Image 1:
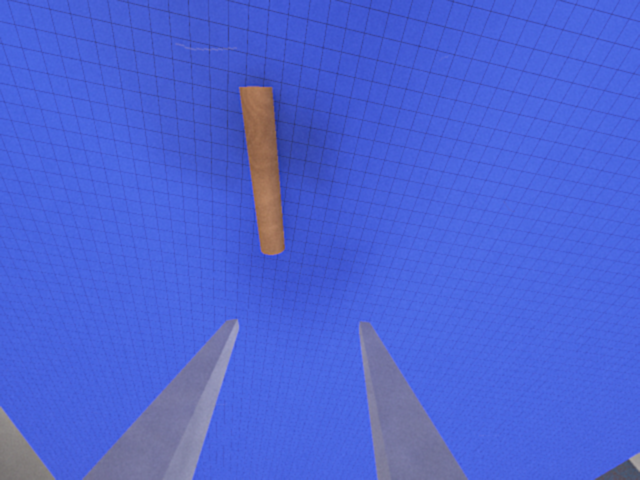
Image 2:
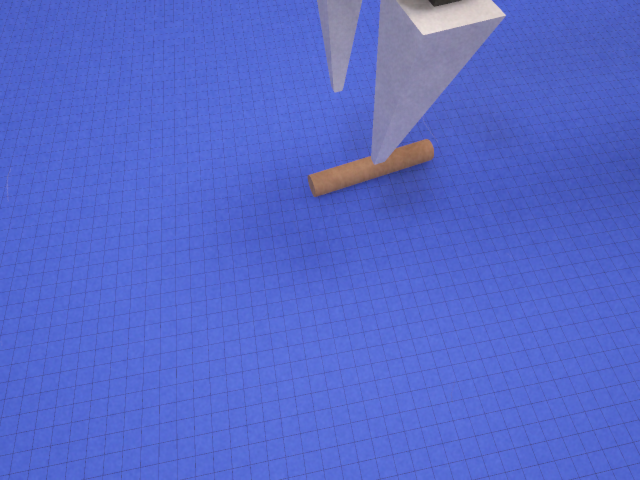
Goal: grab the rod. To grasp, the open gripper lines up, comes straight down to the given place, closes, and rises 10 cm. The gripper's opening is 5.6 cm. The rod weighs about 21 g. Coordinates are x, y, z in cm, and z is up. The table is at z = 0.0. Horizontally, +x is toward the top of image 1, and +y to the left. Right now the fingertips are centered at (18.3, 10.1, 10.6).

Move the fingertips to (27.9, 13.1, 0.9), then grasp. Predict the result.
It's held firmly, and lifts cleanly.

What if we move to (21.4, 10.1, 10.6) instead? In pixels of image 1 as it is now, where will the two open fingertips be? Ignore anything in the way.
(226, 268) and (364, 270)

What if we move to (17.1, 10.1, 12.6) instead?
(229, 379) and (362, 382)

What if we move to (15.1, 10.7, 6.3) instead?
(255, 306) and (338, 308)

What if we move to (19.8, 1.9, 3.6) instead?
(386, 226) and (470, 227)

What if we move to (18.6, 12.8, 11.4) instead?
(169, 329) and (298, 332)

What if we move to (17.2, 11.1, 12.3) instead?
(205, 370) and (336, 373)

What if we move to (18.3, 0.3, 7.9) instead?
(428, 286) and (530, 288)
